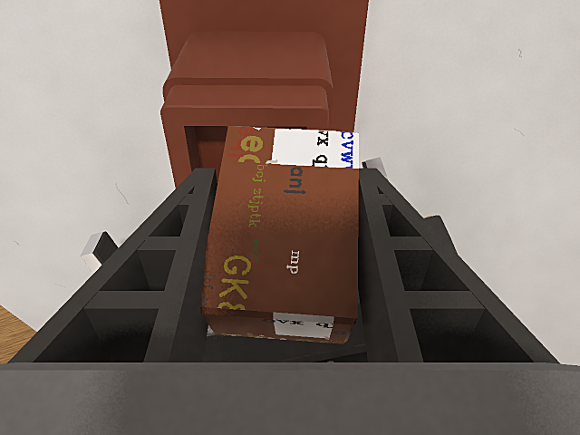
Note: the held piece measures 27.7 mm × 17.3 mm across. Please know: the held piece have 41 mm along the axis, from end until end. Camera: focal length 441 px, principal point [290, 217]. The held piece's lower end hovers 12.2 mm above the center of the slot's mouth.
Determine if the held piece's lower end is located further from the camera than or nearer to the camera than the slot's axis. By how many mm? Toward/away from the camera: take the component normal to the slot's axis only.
Nearer, 12 mm

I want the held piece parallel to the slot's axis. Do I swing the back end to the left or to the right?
Right

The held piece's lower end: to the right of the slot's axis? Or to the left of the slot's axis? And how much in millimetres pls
Right, 11 mm

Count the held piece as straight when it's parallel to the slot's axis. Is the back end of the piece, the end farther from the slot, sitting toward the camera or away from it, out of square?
Away from it

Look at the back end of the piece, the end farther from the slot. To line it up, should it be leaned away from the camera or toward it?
Toward it
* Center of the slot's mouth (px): [247, 160]
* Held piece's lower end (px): [293, 150]
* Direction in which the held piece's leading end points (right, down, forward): [0.08, -0.88, 0.46]
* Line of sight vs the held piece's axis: 54°
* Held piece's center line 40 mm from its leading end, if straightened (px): [295, 283]
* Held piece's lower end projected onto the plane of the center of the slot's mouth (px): [293, 124]
